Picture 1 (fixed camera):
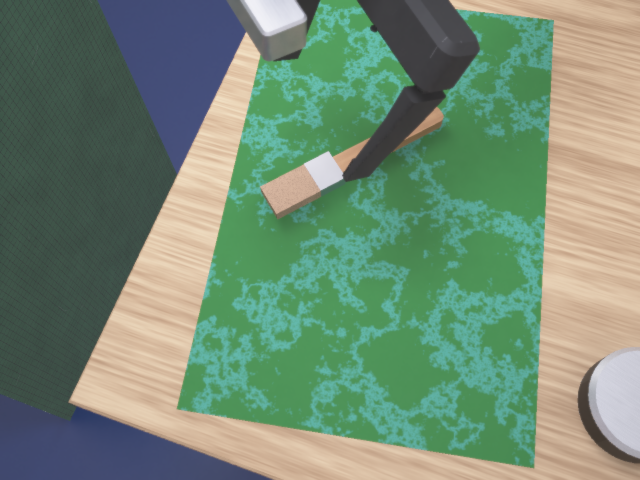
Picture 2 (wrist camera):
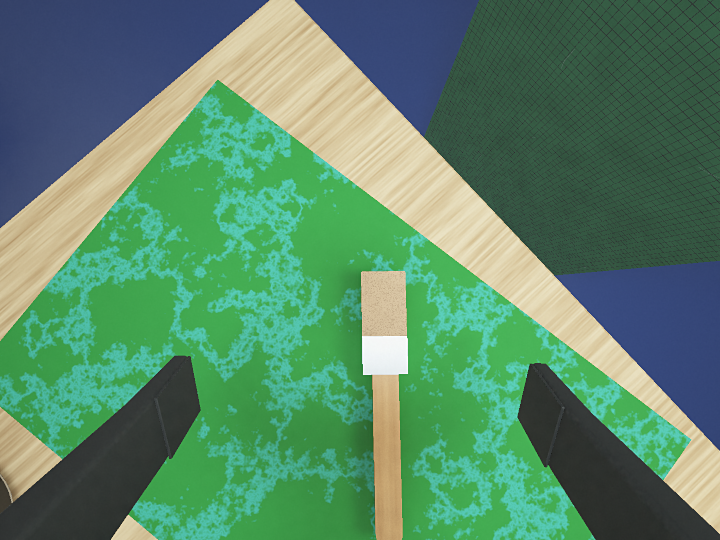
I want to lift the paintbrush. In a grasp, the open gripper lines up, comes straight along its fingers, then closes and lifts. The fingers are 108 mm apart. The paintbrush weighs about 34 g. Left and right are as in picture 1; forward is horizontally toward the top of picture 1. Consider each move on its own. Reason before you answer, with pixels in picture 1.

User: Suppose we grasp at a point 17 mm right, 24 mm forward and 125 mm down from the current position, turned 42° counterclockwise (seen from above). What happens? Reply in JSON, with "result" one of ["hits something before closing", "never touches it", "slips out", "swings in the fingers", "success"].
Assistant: Open fingertips: [285, 149] and [397, 185]
Their height above the table: 13 mm
Way in: clear.
The fingers overlap it by 5 mm from their tips.
They meet a corner or a slope.
That's too steep for friction to hold.
Answer: {"result": "slips out"}

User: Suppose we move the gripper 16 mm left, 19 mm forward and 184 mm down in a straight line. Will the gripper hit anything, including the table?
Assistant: Path of the gripper's tip: [318, 114] to [307, 200]
Height above the table: 138 mm to -46 mm
After 136 mm, a finger hits the table at [292, 133].
Answer: Yes

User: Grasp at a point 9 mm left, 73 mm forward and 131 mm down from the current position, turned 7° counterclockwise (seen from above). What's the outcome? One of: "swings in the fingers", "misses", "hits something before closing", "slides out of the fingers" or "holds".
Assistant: Open fingertips: [281, 85] and [345, 166]
Their height above the table: 7 mm
Way in: a finger hits the paintbrush at [360, 157].
Answer: hits something before closing

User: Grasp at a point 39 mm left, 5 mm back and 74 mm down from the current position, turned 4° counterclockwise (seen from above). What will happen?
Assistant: Open fingertips: [241, 121] and [307, 219]
Their height above the table: 64 mm
Way in: clear.
Between the pads: nothing. They close 112 mm to the side of it.
Answer: The fingers miss it, and close on air.

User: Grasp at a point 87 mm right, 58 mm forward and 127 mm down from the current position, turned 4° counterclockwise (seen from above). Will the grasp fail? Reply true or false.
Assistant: Open fingertips: [384, 93] and [450, 179]
Their height above the table: 11 mm
Way in: clear.
The fingers overlap it by 6 mm from their tips.
Width at the pads: 18 mm
Once gripped, the pads press on it about 10° from head-on.
Weight: about 34 g
Center of mass: [345, 163]
The pads can hold that.
Answer: false
